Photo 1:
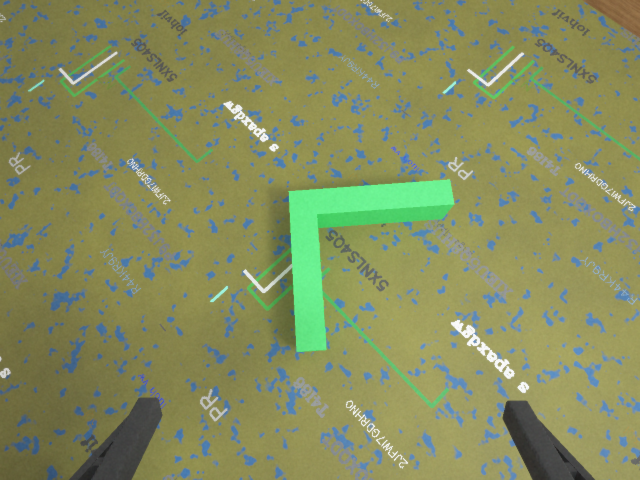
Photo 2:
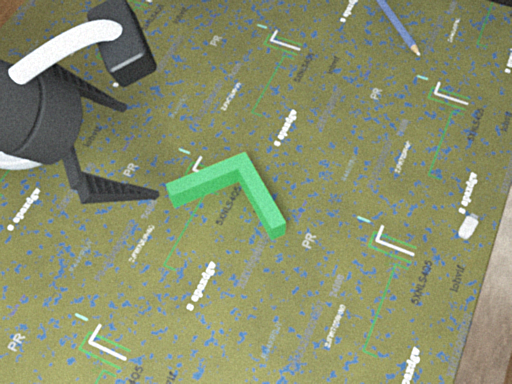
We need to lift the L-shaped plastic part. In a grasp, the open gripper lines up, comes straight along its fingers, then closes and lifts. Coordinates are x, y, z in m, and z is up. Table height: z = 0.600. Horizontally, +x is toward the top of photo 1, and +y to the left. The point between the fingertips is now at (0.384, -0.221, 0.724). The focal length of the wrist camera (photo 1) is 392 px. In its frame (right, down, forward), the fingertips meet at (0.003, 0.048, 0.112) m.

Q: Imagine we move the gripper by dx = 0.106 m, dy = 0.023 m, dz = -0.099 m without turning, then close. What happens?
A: A finger hits the L-shaped plastic part on the way in.

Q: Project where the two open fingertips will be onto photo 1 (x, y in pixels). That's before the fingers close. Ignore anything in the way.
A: (211, 199) and (372, 198)
